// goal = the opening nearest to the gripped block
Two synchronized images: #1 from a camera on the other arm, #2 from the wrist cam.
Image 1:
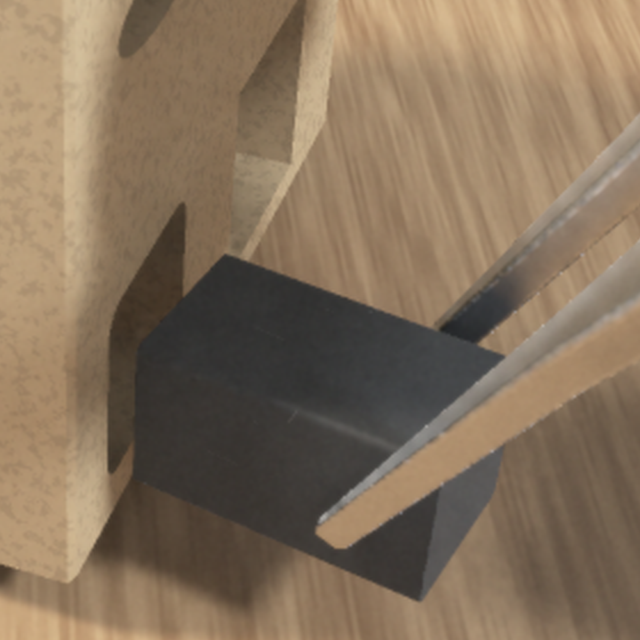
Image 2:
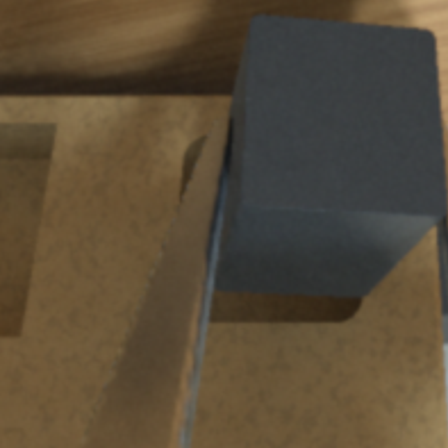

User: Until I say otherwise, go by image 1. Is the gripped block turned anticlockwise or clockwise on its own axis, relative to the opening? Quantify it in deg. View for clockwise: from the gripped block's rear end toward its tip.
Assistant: 0°
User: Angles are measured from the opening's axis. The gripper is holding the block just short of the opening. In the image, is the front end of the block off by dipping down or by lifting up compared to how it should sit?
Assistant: up
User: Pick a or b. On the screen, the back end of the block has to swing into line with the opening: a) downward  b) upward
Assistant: b
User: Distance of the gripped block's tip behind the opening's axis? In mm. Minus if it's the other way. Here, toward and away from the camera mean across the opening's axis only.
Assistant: -3
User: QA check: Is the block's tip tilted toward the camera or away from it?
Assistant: The tip is tilted 8° away from the camera.
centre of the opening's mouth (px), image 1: (147, 338)
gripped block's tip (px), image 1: (179, 366)
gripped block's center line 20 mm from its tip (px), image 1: (301, 415)
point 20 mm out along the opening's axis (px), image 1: (275, 370)
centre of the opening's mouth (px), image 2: (269, 223)
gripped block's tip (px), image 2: (293, 213)
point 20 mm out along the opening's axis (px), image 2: (262, 187)
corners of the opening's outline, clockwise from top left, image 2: (185, 134), (360, 134), (364, 323), (168, 323)
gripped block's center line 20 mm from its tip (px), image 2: (313, 175)
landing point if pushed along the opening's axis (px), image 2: (295, 224)
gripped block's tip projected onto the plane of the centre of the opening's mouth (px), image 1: (136, 356)
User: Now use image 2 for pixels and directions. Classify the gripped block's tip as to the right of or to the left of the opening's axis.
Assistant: right
